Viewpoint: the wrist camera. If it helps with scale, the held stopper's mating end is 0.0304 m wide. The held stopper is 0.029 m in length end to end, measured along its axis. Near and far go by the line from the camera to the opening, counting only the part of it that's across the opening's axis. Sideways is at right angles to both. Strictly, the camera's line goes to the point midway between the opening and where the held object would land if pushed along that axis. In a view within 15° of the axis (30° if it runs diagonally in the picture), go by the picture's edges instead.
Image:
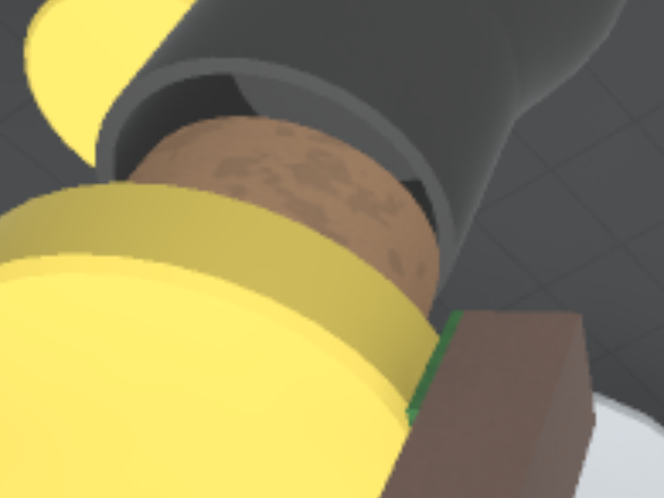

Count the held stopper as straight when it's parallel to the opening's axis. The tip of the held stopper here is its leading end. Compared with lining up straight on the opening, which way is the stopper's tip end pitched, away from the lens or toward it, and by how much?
Toward the lens, 2°

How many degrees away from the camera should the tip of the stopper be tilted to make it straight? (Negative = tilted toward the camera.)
2°

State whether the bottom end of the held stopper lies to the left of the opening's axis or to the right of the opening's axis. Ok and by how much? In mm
2 mm right

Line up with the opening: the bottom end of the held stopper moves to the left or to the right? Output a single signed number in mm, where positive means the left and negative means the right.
2

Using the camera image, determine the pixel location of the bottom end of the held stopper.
(290, 238)

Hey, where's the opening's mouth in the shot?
(278, 210)

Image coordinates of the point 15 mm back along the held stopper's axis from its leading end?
(236, 343)

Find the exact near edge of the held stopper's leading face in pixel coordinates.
(346, 143)

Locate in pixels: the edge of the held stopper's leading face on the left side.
(142, 165)

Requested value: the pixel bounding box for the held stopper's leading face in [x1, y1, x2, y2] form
[136, 116, 439, 344]

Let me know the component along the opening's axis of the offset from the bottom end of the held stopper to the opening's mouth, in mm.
3

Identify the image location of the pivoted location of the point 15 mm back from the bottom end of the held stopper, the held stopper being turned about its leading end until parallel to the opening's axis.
(234, 337)

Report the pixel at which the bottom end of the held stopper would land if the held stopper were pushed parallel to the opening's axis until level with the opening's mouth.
(299, 222)
